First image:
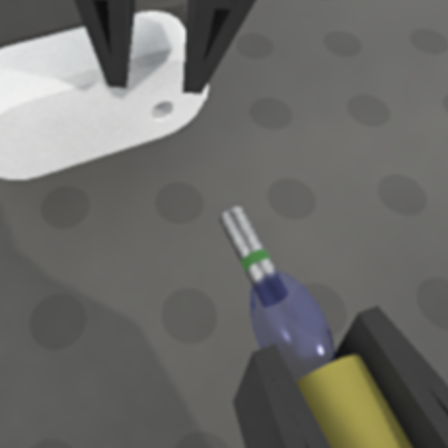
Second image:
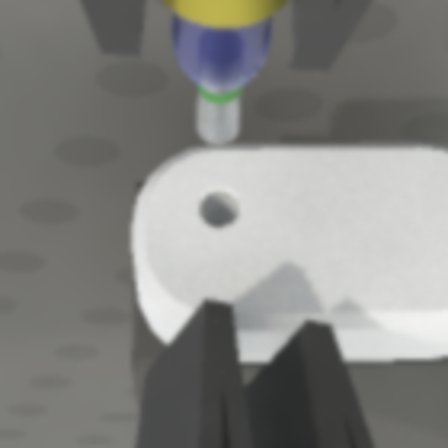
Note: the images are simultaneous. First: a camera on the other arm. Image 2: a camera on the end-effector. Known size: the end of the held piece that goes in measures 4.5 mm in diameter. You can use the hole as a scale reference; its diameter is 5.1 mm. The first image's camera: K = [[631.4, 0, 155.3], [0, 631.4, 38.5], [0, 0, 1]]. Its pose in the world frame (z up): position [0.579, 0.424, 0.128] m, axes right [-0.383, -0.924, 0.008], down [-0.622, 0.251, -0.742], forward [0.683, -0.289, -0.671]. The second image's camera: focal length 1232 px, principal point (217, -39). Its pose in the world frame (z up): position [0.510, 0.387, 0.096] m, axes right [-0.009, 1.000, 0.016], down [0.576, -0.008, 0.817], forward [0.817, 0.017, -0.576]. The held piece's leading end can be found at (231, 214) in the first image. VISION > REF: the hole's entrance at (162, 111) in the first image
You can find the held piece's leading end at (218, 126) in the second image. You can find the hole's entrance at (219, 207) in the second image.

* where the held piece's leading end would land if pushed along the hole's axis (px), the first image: (165, 99)
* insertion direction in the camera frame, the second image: [-0.01, 0.58, 0.82]

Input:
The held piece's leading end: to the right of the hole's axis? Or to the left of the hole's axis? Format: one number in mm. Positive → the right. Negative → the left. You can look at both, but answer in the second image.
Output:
-0.4

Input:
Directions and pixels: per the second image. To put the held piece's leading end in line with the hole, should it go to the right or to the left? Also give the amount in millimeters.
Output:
right, 0.4 mm
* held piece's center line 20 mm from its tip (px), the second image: (222, 15)
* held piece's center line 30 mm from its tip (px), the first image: (328, 400)
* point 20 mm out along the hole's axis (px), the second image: (221, 135)
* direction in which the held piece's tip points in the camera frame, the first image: [-0.37, -0.67, 0.64]

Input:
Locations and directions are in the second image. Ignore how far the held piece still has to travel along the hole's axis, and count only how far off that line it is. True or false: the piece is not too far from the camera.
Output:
True
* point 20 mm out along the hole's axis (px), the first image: (205, 188)
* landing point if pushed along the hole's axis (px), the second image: (215, 231)

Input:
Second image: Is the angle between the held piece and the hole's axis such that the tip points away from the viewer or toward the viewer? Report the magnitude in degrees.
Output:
toward, 4 deg

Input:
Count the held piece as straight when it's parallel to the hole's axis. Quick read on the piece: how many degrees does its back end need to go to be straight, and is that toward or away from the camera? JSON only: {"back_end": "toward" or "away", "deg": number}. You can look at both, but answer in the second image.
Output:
{"back_end": "toward", "deg": 4}
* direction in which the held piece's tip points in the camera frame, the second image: [-0.02, 0.63, 0.78]

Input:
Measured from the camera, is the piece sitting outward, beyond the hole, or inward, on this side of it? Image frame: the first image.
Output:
Inward

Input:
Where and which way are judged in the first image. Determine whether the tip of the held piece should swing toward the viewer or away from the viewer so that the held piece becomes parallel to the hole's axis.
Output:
away

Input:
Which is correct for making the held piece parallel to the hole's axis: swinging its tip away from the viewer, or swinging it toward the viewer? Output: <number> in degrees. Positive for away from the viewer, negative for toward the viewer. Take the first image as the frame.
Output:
3
